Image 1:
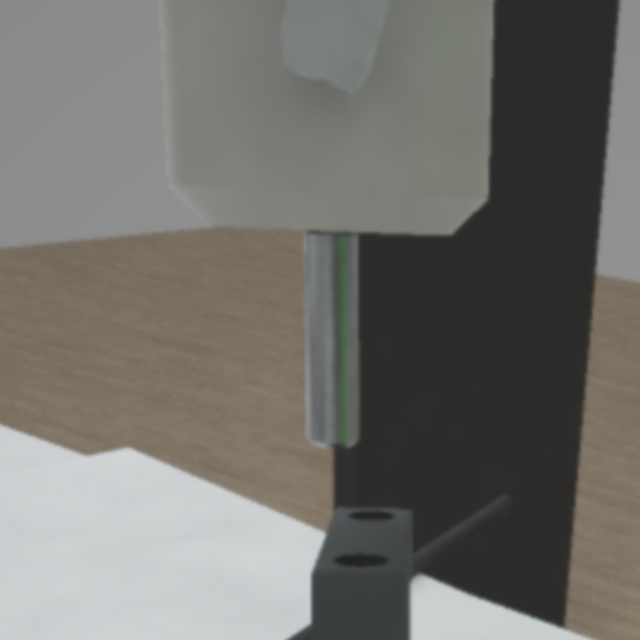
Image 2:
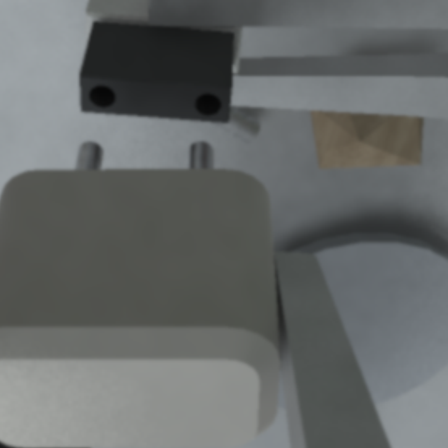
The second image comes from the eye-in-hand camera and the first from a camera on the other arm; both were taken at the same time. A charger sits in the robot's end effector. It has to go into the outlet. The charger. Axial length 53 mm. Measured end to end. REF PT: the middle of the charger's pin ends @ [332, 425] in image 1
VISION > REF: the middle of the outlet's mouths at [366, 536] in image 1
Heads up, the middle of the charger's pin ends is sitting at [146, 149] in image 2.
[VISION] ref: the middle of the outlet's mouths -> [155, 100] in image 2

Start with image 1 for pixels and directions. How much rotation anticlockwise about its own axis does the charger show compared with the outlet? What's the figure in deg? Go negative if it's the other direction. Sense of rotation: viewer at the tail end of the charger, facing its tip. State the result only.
4
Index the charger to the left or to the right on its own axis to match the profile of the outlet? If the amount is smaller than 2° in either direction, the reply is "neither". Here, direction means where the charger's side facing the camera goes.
Left
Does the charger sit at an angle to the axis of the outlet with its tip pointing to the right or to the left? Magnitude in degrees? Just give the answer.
0°
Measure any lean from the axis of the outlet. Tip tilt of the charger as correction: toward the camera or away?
As correction, the tip should be tilted 2° toward the camera.
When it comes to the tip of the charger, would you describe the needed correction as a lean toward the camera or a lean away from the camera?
Toward
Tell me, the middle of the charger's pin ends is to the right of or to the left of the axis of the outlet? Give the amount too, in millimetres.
Left, 3.1 mm
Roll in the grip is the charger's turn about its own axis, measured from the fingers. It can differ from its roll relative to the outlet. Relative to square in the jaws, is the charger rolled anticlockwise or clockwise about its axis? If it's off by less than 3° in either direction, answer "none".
Anticlockwise
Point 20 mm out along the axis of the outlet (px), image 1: [365, 318]
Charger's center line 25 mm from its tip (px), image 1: [330, 134]
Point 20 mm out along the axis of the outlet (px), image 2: [145, 171]
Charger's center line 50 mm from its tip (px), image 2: [122, 384]
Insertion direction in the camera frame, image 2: [0.03, -0.68, 0.73]
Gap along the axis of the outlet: 10.3 mm
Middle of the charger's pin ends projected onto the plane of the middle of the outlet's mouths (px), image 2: [151, 114]
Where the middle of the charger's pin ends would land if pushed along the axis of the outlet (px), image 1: [334, 534]
